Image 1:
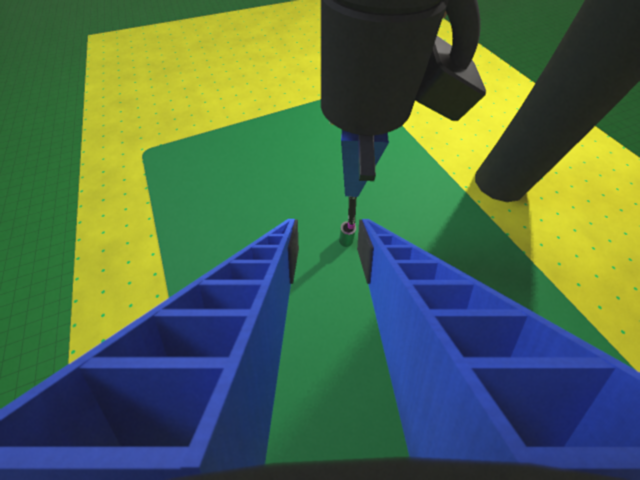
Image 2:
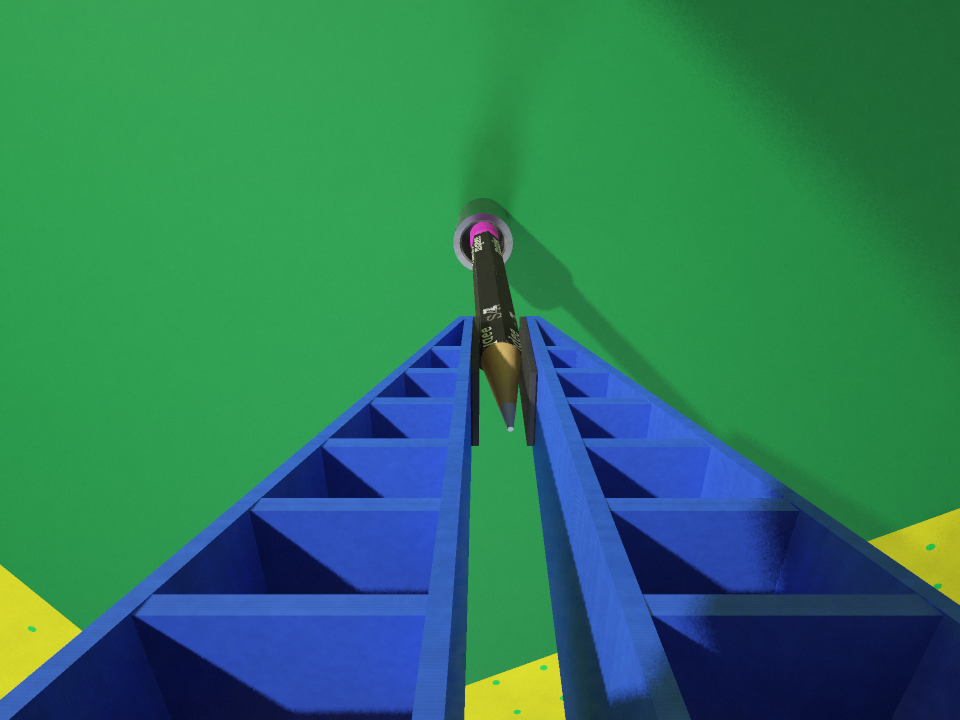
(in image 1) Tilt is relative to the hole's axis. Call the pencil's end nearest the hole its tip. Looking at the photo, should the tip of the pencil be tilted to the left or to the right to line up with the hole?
To the left.
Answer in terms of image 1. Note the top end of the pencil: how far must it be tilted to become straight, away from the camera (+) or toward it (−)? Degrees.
3°
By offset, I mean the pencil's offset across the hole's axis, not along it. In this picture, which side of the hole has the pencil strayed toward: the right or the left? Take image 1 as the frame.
It has strayed toward the right.
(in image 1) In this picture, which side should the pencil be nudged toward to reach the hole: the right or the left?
It should be nudged toward the left.
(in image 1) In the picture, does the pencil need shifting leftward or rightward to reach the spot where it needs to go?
It needs shifting leftward.
